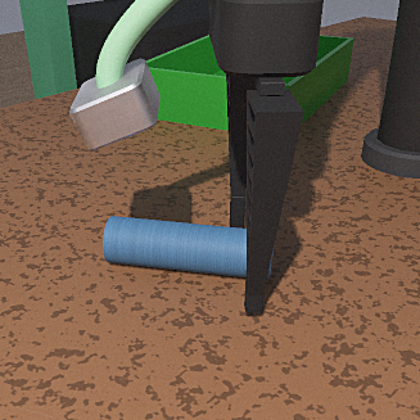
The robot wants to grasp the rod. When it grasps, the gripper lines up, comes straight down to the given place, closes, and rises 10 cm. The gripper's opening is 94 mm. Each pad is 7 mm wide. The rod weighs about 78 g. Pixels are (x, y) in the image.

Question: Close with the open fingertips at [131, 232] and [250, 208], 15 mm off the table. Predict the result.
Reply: A finger hits the rod on the way in.
